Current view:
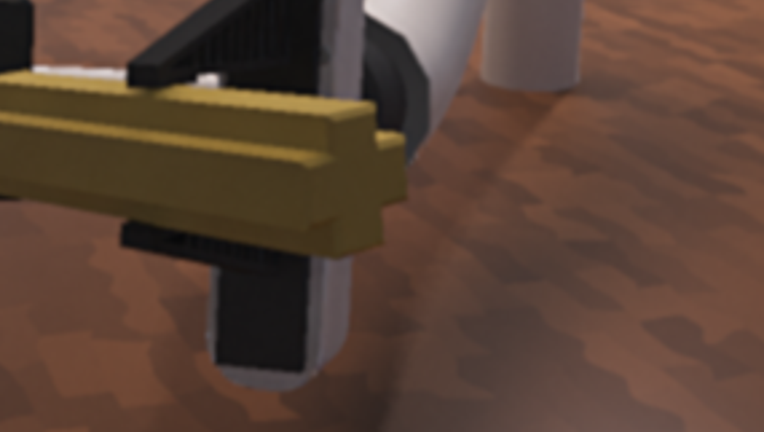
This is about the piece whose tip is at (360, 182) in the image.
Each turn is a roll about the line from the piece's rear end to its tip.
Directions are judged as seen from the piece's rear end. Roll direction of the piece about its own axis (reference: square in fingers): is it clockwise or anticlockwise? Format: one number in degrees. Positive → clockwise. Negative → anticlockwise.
8

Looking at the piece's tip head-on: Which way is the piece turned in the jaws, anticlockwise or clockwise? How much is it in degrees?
8 deg anticlockwise
